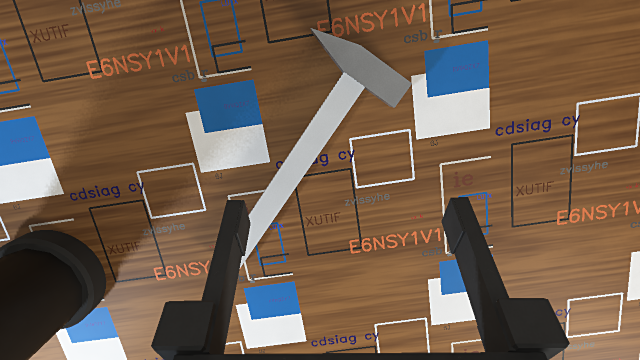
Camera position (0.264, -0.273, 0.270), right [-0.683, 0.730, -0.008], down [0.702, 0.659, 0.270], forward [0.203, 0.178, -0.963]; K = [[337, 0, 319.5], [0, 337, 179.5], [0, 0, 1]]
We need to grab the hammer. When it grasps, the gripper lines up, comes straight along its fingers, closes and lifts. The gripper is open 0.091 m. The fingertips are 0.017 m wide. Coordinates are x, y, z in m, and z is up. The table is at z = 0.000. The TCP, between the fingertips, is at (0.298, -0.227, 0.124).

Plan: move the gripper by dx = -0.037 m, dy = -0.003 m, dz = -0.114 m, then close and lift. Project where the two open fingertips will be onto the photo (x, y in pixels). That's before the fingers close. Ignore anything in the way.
(307, 122) and (427, 120)

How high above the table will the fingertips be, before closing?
0.010 m

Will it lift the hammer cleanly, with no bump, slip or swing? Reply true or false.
false

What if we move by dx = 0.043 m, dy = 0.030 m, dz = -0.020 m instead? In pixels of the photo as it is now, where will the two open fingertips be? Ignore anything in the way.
(246, 285) and (409, 284)

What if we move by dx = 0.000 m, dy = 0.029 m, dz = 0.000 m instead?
(294, 251) and (486, 249)
